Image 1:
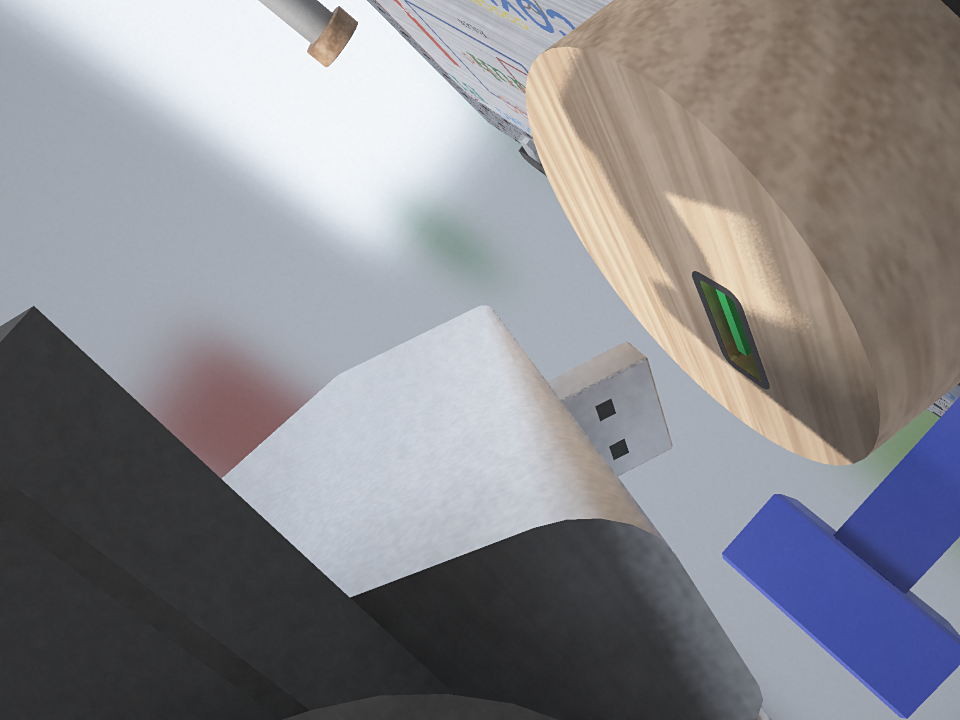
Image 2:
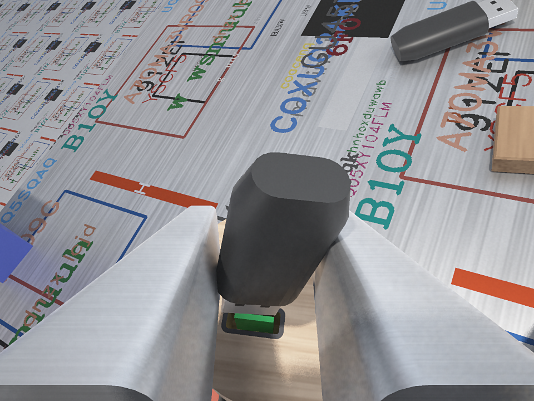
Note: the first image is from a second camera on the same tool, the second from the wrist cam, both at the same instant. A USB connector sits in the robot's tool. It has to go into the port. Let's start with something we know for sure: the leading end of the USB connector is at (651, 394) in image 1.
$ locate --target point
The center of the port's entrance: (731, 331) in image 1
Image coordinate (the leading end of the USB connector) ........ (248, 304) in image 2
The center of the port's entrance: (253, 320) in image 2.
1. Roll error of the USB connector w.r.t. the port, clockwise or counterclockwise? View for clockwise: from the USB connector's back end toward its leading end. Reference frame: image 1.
Counterclockwise
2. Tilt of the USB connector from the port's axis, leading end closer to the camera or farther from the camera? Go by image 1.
Farther
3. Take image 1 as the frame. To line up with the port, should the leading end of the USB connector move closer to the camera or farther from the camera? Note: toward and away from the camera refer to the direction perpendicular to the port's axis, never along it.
Closer
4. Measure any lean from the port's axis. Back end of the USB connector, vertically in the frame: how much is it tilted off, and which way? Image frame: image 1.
10°, up
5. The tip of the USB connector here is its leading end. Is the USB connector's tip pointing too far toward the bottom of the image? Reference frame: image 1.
Yes
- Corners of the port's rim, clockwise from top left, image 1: (698, 277), (733, 298), (763, 383), (729, 359)
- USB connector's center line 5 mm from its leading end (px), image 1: (608, 416)
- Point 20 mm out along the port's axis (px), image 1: (578, 450)
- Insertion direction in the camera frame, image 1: [0.79, -0.61, 0.05]
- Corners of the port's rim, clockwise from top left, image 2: (229, 306), (281, 312), (278, 334), (225, 327)
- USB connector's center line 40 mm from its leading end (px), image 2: (290, 205)
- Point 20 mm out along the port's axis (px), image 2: (250, 293)
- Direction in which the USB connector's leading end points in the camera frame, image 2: [-0.18, 0.55, 0.81]
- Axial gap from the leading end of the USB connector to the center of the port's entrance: 10.4 mm
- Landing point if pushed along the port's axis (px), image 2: (250, 317)
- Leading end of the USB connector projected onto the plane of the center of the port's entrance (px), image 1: (729, 333)
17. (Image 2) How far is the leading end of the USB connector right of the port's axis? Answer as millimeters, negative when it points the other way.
-0.5
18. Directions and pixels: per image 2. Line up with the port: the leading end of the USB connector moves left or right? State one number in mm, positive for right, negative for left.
0.5
